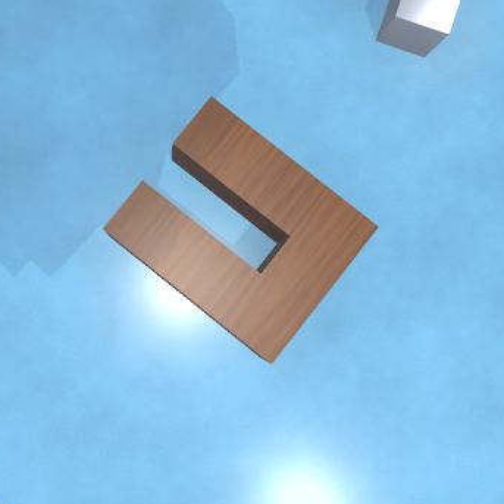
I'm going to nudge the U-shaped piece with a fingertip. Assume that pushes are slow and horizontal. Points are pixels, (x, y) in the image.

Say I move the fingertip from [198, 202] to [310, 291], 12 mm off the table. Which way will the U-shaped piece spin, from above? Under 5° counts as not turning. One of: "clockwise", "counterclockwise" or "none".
none

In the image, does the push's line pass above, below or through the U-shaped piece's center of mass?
Through it

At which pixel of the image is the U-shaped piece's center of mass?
[242, 236]

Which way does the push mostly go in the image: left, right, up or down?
right
